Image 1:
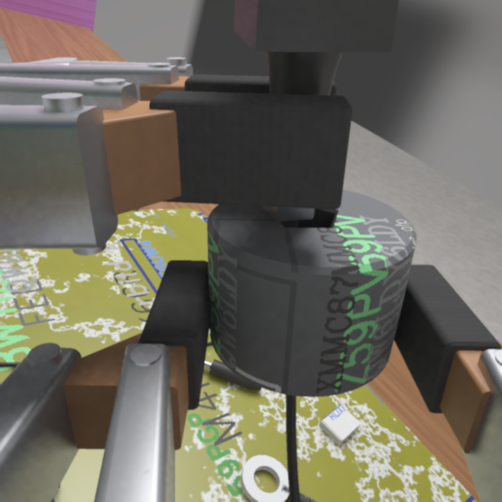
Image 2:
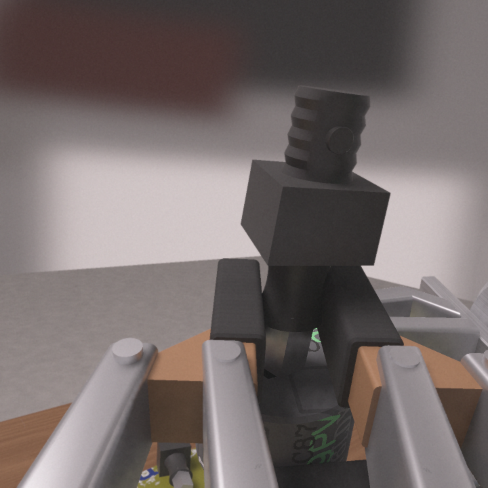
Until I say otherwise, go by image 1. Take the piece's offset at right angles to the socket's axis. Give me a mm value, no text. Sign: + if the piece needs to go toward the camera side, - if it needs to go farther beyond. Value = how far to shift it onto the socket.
-1
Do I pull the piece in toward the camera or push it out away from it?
Push it out away from the camera, 1 mm.
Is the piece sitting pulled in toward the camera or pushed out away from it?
Pulled in toward the camera, 1 mm.
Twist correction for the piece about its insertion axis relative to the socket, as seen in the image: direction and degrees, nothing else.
clockwise 8°
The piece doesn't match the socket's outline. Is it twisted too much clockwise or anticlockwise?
anticlockwise
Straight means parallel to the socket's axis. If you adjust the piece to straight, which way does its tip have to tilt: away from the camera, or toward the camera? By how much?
Toward the camera, 5 degrees
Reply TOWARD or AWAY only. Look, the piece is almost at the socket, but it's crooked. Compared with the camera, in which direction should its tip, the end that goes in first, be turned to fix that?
TOWARD
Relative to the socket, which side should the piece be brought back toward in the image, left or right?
Right
